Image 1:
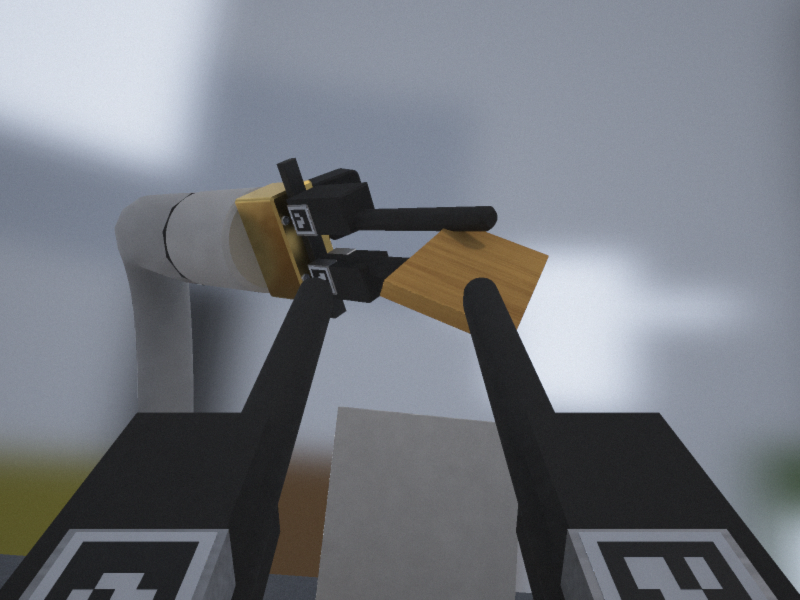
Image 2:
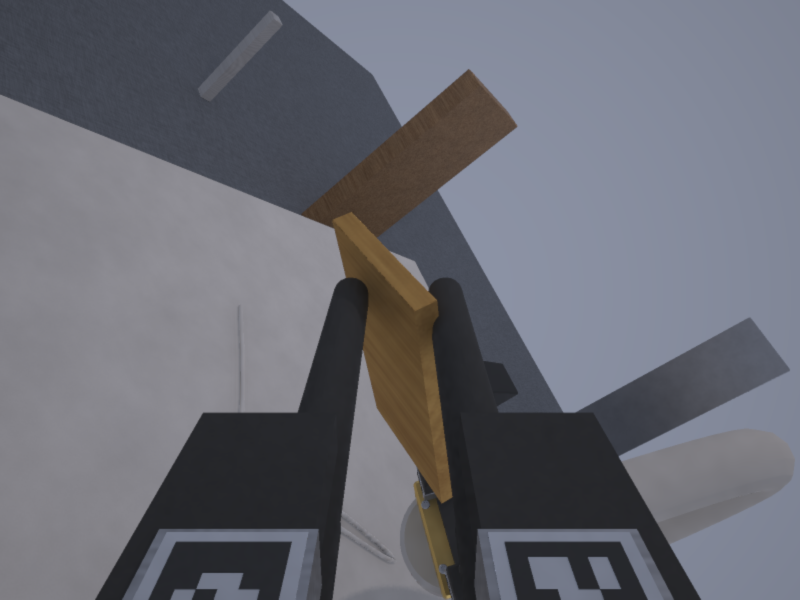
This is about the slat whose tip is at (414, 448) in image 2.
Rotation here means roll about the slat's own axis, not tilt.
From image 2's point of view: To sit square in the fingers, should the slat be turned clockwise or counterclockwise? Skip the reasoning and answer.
Clockwise

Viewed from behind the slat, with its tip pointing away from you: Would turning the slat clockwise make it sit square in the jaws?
Yes

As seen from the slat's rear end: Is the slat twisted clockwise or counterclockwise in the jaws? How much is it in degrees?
Counterclockwise, 29.2°
